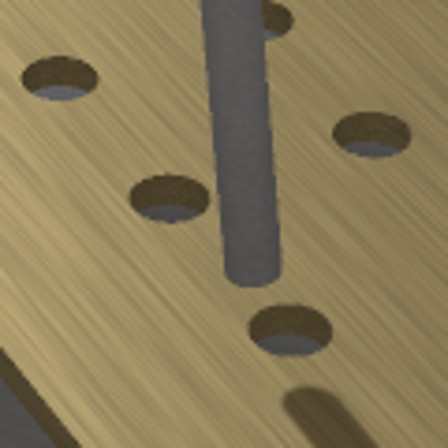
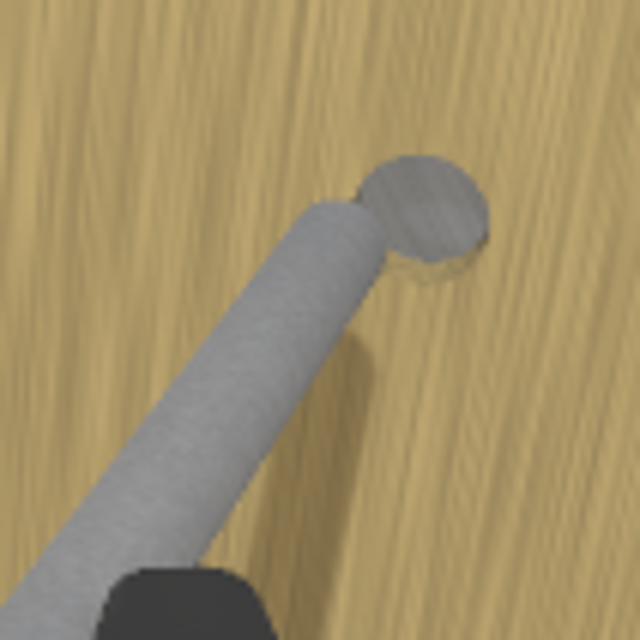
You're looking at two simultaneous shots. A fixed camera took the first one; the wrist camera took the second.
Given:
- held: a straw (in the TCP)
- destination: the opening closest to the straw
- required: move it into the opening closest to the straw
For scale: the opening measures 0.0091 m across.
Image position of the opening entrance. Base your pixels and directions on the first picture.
[290, 330]
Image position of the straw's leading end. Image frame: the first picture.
[253, 270]
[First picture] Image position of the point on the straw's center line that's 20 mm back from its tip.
[240, 112]
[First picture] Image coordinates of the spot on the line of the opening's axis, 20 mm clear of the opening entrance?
[298, 179]
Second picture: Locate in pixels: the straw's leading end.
[338, 246]
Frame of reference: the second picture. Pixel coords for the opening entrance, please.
[420, 221]
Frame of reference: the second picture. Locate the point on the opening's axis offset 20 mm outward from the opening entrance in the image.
[385, 342]
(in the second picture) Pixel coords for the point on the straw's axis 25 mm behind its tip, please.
[248, 377]
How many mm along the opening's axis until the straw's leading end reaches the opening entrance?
9.0 mm
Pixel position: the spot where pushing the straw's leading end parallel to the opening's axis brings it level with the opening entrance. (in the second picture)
[356, 195]
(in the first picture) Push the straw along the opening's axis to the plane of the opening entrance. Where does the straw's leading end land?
[250, 337]
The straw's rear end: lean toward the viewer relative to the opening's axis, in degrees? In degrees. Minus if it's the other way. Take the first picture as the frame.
-1
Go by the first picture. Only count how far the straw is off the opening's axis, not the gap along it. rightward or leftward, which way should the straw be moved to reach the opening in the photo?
rightward
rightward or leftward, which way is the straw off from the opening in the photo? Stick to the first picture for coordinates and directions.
leftward
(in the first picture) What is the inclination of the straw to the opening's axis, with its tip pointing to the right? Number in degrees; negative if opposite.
+6
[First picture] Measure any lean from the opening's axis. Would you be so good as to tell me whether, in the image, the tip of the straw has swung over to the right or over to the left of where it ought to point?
It has swung 6° over to the right.
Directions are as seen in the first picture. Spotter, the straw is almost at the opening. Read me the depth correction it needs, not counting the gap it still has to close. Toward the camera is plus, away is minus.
-1.6 mm
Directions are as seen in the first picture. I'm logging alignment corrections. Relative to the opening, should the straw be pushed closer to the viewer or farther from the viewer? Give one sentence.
It should be pushed farther from the viewer.
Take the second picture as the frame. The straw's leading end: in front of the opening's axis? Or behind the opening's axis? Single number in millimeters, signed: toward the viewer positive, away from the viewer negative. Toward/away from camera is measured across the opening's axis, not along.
+0.2
